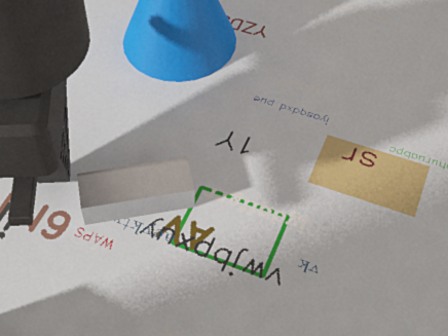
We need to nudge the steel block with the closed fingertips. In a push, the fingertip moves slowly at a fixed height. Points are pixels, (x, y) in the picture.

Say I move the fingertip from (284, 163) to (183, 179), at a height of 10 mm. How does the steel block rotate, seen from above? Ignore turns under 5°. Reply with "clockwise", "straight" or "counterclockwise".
straight

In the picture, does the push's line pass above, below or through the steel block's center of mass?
Through it

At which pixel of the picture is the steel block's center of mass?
(136, 190)
